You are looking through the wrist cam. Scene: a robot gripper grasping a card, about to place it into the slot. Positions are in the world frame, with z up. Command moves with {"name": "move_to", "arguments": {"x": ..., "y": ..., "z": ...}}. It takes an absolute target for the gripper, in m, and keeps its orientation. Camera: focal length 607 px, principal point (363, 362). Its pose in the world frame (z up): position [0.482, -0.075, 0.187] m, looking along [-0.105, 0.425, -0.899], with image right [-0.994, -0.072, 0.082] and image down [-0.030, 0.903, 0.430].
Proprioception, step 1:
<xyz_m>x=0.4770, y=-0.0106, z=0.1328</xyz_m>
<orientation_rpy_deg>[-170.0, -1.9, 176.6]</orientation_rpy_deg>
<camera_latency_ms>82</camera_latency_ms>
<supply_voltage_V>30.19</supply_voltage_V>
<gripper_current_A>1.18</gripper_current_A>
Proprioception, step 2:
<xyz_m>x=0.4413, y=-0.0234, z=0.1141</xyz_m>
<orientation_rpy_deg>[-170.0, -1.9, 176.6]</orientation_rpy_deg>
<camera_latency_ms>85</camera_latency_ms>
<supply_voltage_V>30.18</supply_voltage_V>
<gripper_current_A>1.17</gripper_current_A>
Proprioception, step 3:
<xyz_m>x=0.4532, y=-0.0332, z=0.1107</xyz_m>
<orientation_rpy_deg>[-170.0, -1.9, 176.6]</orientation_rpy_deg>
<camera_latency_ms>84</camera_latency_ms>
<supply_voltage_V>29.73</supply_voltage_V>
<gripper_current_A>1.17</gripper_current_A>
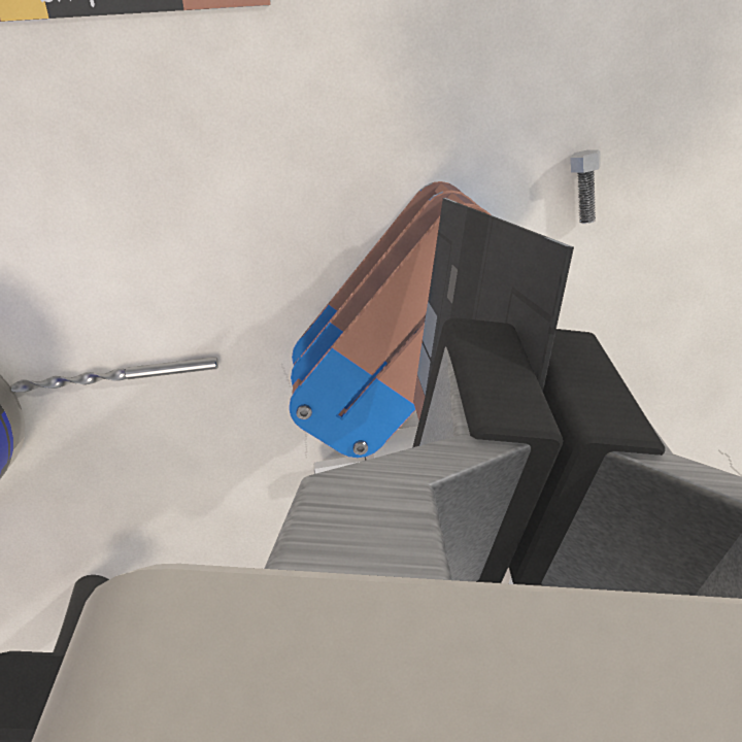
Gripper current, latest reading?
1.17 A
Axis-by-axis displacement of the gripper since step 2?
x=0.0119, y=-0.0098, z=-0.0034
